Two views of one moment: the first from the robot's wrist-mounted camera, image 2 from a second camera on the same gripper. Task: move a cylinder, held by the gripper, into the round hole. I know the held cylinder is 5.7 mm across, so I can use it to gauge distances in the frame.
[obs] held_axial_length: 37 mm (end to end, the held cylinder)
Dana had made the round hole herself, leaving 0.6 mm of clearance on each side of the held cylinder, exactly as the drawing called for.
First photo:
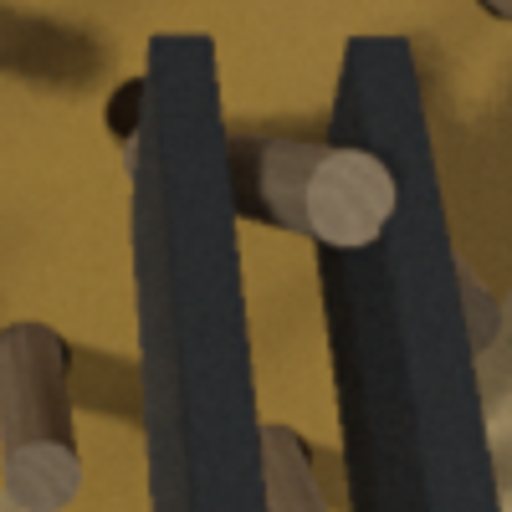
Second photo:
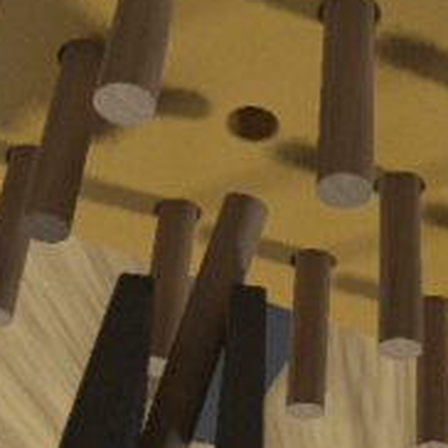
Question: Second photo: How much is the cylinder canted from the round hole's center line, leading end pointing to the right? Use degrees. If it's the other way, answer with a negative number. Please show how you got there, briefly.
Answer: Leading end at (246, 204)
30 mm back along its center line: (168, 433)
If it were straight, that would be at (224, 430)
The difference has a component of 56.7 px to the left
At about 9.07 px/mm, that's 56.7 / 9.07 = 6.3 mm
Its tail end leans asin(6.3 / 30) = 12° that way, so its leading end points to the right
Answer: 12

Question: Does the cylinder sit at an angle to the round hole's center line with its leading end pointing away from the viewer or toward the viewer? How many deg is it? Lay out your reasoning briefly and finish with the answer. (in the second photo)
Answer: If it were straight, the cylinder would be seen about 54° from end-on
It's seen about 64° from end-on
Its tail end leans 64 - 54 = 10° away from the viewer, so its leading end points toward the viewer
Answer: 10 degrees toward

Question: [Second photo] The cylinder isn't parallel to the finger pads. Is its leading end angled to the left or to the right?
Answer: right
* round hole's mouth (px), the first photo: (145, 117)
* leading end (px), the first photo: (158, 158)
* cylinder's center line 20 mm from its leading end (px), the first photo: (249, 177)
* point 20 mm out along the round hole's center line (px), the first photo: (172, 177)
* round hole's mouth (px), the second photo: (252, 125)
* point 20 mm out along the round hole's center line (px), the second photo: (239, 251)
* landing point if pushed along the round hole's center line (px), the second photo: (254, 124)
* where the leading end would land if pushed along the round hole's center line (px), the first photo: (142, 120)
